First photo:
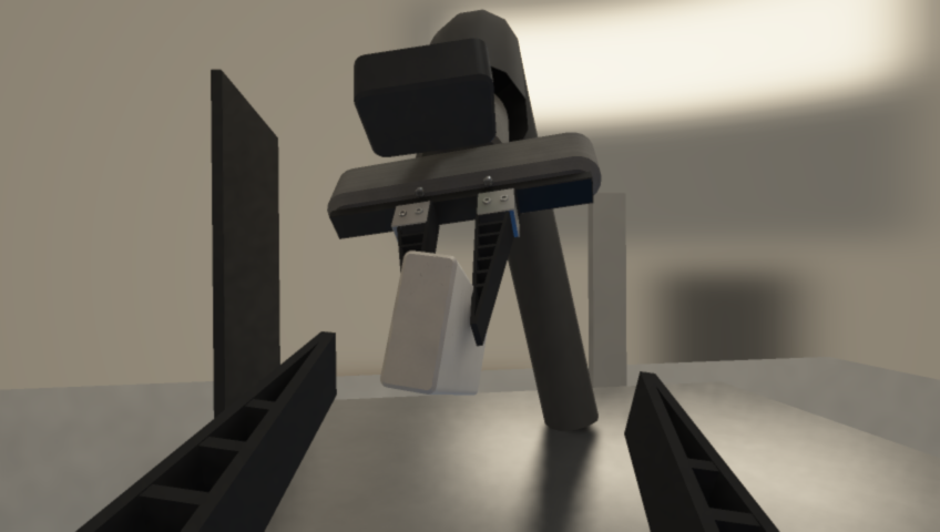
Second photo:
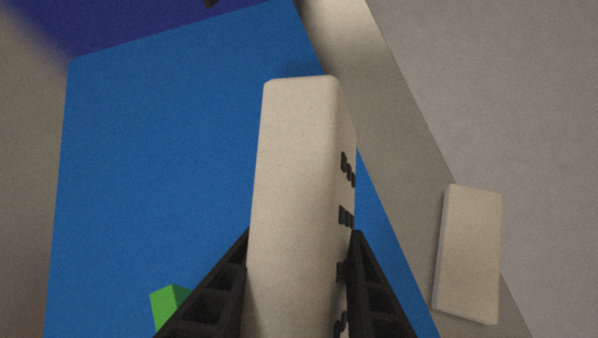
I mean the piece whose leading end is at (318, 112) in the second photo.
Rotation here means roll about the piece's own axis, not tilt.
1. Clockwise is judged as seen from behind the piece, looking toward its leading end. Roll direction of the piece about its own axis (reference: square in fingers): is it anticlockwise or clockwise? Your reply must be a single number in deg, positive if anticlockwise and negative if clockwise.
14
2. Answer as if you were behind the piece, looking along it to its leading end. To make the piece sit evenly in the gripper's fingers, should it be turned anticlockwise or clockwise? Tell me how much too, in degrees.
14° clockwise
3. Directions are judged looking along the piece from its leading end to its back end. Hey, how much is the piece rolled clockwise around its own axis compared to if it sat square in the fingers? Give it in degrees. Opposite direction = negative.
14
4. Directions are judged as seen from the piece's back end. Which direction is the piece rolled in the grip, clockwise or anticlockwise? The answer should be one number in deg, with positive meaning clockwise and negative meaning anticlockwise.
-14
